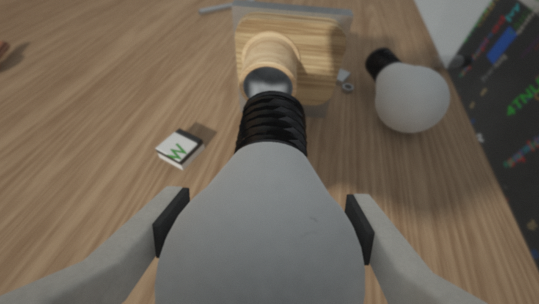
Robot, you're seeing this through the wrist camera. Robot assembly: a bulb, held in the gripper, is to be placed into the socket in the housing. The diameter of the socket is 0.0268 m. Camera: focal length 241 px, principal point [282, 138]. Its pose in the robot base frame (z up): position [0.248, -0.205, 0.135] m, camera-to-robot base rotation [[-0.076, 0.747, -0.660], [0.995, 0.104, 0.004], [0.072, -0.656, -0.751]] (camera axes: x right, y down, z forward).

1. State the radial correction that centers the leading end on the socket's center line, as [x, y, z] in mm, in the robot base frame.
[0.2, -4.3, -12.6]

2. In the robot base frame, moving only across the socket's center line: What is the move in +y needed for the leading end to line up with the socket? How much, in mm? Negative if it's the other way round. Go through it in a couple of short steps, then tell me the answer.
Move right ≈ -3.8 mm, along [-0.05, 1.00, -0.03]
Move away from the camera ≈ 12.7 mm, along [0.00, -0.03, -1.00]
y: -3.8 × 1.0 + 12.7 × -0.03 = -4.2 mm
=> -4.2

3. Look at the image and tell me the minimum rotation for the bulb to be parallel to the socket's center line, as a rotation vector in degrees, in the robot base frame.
[0, 0, 0]

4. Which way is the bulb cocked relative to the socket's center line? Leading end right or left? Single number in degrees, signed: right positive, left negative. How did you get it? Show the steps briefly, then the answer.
Leading end at [274, 114]
50 mm back along its center line: [265, 239]
If it were straight, that would be at [265, 239]
The difference has a component of 0.0 px left
At about 3.67 px/mm, that's 0.0 / 3.67 = 0.0 mm
Its rear end leans asin(0.0 / 50) = 0° that way
=> 0

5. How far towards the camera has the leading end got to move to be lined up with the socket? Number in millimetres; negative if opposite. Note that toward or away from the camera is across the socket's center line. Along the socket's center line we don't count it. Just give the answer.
-12.7

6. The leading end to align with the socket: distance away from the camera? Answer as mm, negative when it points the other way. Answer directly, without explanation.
12.7

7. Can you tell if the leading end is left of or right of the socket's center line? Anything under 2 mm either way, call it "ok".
Right

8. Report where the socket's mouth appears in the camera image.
[267, 88]

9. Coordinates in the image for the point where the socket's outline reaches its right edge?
[292, 90]

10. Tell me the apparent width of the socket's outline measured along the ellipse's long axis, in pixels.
50

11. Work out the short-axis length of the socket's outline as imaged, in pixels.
40

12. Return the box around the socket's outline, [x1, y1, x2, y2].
[243, 66, 292, 107]

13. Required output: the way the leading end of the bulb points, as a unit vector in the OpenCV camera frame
[0.02, -0.75, 0.66]

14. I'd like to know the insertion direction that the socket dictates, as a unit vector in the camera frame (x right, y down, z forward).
[0.02, -0.75, 0.66]

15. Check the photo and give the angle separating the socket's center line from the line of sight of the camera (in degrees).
37

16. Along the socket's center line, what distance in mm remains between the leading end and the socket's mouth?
33.3 mm

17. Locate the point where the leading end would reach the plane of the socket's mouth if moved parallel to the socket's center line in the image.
[277, 68]
